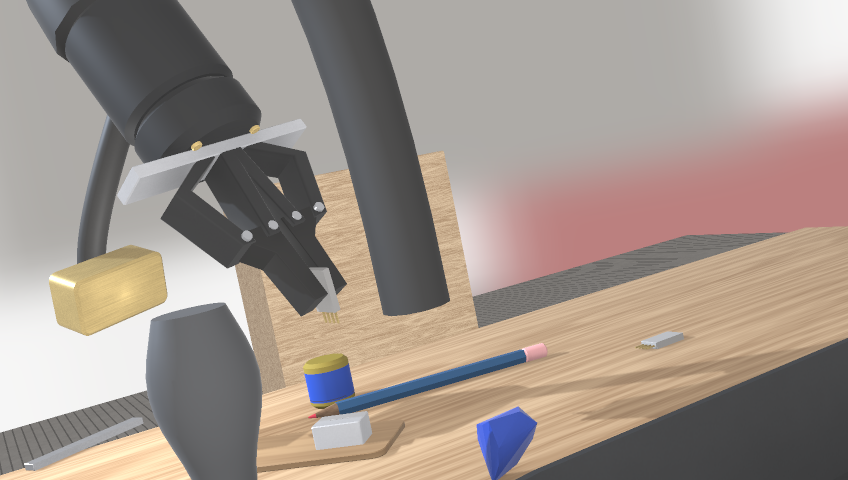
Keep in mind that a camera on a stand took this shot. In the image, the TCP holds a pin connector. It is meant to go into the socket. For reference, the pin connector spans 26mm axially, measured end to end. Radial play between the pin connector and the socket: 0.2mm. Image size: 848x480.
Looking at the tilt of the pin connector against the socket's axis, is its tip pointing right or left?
right

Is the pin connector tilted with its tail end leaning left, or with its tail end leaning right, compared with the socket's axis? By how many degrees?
left, 4°

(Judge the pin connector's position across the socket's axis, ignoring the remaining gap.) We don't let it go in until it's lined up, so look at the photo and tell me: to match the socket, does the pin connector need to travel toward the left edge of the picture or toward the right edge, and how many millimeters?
Toward the left edge, 6 mm

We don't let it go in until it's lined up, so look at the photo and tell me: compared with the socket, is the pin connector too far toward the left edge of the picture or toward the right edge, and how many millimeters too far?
Toward the right edge, 6 mm

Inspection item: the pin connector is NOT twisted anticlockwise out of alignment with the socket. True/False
True

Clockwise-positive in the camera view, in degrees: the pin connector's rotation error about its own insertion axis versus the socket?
27°

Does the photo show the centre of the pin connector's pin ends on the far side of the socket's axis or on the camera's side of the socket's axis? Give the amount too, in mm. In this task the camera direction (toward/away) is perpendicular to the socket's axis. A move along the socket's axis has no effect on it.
camera's side, 2 mm

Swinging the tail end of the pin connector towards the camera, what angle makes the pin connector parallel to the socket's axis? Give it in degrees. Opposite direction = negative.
-11

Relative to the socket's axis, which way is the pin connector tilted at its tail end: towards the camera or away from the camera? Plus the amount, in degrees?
towards, 11°

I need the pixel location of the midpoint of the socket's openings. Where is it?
[339, 419]

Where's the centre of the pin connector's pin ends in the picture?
[332, 322]

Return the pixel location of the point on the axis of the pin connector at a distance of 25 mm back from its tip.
[317, 270]

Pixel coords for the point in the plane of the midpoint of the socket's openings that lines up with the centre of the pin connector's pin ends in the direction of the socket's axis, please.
[352, 417]
